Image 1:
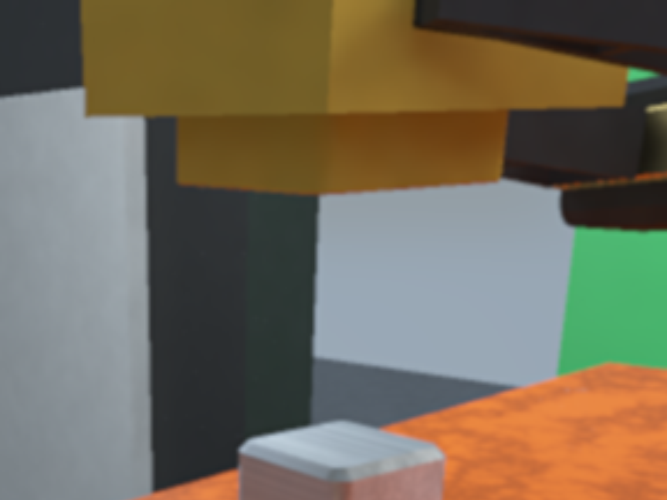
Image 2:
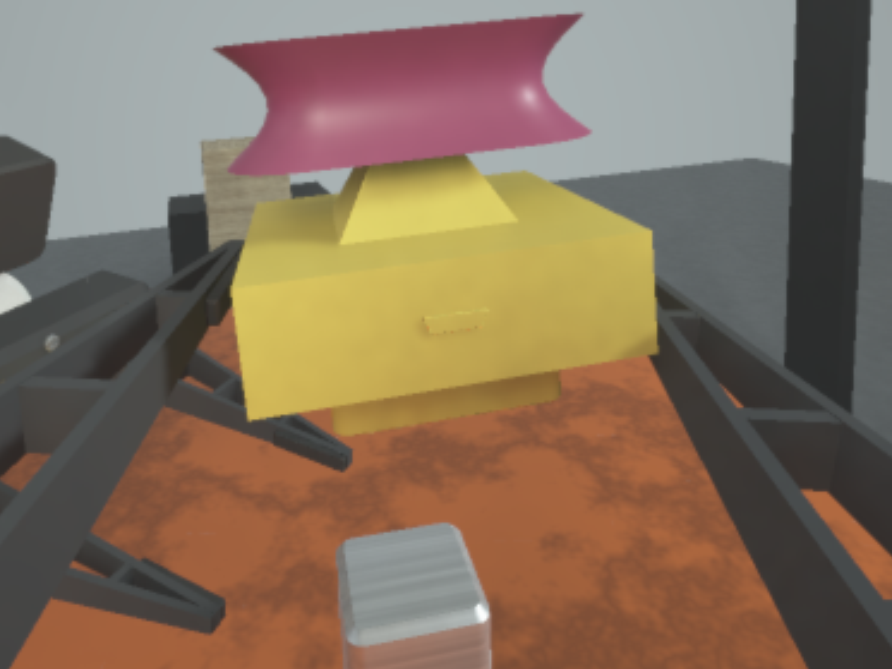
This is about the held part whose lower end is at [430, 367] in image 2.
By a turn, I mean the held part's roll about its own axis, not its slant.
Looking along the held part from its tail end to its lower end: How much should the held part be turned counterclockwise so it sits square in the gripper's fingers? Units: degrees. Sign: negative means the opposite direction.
-11

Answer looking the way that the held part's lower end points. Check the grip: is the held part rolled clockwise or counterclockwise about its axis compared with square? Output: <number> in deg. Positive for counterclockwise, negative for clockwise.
11

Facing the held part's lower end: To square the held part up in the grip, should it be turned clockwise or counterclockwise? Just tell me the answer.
counterclockwise

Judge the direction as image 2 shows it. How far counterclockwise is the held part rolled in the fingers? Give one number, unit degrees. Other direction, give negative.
11
